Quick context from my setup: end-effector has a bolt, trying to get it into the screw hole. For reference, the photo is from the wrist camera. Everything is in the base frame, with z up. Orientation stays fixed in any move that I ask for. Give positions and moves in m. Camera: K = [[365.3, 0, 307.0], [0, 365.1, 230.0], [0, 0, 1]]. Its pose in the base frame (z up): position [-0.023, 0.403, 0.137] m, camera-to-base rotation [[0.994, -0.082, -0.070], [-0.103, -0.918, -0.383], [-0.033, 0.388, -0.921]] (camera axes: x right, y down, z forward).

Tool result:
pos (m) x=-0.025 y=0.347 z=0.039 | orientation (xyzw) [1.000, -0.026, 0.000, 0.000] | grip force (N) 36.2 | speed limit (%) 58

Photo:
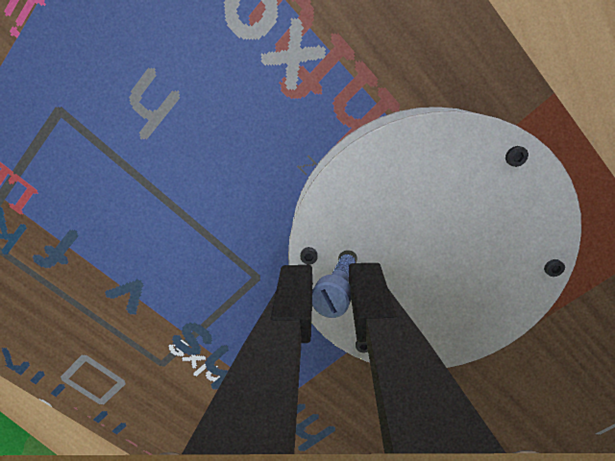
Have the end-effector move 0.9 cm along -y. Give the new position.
x=-0.025 y=0.338 z=0.039
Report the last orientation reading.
[1.000, -0.026, 0.000, 0.000]
